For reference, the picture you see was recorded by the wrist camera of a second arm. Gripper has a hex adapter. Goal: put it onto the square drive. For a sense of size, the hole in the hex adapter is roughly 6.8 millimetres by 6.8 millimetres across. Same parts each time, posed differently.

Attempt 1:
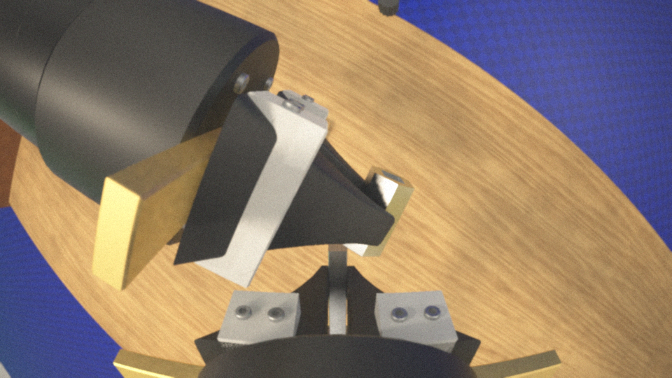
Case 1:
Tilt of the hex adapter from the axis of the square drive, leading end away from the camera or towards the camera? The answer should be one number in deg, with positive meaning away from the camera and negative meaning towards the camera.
0
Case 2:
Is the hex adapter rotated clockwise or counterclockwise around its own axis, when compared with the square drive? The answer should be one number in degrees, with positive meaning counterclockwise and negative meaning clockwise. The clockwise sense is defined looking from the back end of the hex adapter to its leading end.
1
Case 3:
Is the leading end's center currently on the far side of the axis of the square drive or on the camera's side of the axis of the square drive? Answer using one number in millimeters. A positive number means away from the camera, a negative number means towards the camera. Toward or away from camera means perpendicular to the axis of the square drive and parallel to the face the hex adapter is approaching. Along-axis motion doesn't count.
-3.5
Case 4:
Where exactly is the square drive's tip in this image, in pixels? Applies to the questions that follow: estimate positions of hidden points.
(337, 246)
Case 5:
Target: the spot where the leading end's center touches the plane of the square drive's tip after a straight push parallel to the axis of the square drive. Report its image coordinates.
(359, 252)
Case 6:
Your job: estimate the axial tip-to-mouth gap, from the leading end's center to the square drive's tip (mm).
2.6

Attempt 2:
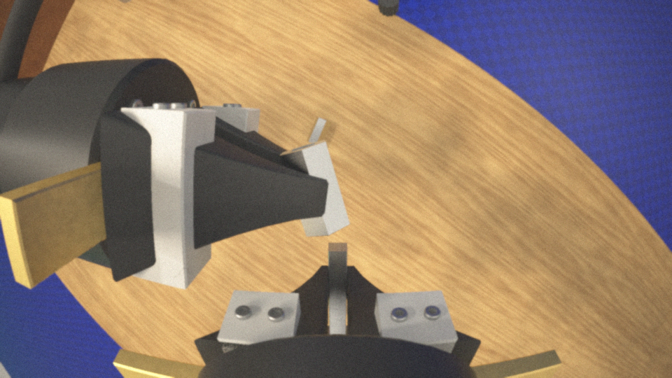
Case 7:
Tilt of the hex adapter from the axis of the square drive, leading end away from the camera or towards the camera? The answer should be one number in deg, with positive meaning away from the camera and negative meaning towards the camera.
-4
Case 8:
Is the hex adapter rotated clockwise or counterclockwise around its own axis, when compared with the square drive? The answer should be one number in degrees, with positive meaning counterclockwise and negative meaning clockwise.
4
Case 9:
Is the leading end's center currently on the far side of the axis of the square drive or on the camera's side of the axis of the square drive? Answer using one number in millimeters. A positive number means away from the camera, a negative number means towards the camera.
-8.0
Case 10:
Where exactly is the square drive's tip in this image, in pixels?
(337, 246)
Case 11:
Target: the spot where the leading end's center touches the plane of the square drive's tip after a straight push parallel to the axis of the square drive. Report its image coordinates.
(328, 259)
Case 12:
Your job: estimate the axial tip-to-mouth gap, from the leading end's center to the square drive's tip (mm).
11.0

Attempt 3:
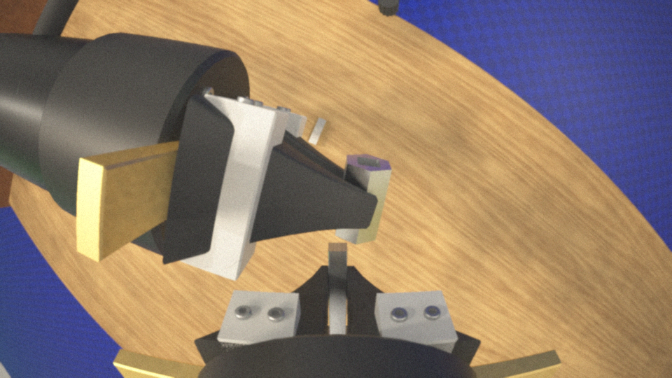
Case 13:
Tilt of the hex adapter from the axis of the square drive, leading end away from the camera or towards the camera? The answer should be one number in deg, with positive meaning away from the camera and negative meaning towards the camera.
7
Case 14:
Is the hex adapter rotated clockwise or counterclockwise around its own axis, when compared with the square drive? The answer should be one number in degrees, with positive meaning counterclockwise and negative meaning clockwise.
0
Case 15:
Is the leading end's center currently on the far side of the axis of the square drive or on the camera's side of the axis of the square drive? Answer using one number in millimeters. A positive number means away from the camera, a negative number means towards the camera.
0.2
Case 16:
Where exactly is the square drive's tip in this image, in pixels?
(337, 246)
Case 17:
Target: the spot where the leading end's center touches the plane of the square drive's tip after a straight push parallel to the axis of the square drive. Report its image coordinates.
(354, 246)
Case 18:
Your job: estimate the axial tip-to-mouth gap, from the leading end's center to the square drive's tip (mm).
5.3

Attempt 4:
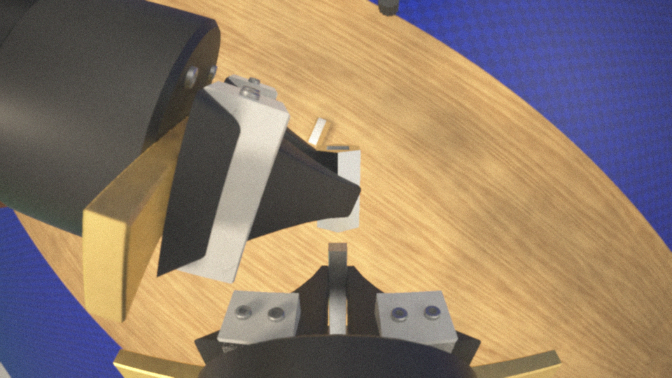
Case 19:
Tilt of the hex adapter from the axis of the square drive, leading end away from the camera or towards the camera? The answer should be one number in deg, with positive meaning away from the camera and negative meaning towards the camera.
0
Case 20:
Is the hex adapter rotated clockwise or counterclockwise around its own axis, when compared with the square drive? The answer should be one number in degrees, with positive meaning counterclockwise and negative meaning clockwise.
0
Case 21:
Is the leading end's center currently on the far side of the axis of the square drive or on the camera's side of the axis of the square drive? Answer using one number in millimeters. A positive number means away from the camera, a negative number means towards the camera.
0.1
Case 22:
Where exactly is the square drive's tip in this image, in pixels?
(337, 246)
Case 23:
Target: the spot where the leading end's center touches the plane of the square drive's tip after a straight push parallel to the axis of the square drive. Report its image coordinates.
(338, 246)
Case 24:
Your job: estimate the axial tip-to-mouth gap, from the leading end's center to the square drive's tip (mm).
8.5

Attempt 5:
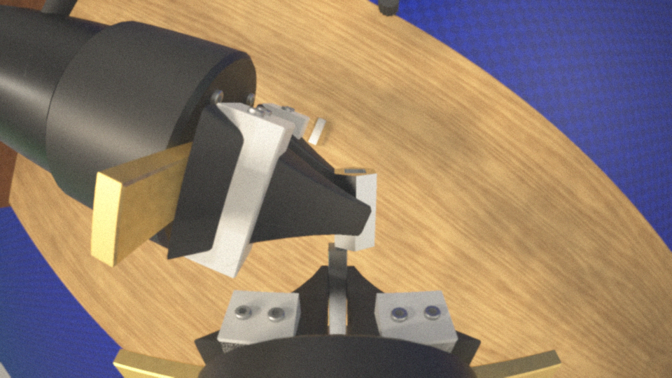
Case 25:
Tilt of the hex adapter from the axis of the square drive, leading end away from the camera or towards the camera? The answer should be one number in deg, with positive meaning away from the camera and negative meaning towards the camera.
-3
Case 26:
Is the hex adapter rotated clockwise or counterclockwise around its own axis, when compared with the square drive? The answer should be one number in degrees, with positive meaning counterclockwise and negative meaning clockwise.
0
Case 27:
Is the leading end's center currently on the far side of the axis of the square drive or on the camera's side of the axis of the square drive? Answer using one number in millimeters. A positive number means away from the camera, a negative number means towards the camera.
2.2
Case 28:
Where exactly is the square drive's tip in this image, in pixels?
(337, 246)
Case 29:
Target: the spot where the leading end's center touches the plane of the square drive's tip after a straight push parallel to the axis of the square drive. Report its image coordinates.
(354, 243)
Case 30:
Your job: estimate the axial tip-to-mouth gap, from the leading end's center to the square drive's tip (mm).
0.5

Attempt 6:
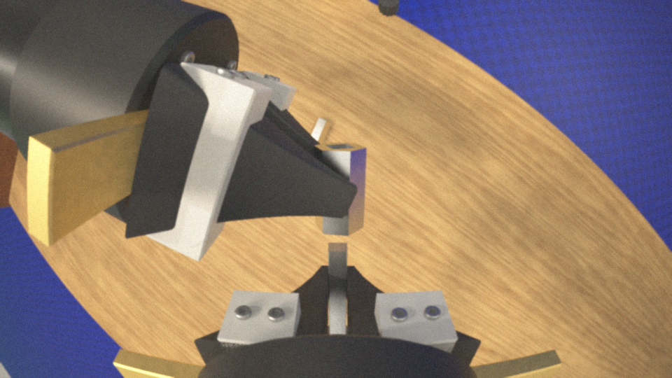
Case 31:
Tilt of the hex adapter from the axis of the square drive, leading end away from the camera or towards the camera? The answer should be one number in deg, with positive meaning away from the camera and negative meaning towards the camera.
0
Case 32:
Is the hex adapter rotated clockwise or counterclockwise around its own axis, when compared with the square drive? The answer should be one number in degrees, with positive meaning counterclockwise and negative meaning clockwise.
20
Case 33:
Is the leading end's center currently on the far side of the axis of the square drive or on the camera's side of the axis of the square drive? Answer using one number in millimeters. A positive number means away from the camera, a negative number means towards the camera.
-5.4
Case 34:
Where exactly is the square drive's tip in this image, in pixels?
(337, 246)
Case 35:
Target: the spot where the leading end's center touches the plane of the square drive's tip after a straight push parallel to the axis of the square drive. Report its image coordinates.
(339, 254)
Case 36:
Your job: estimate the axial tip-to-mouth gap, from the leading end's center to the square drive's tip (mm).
9.9
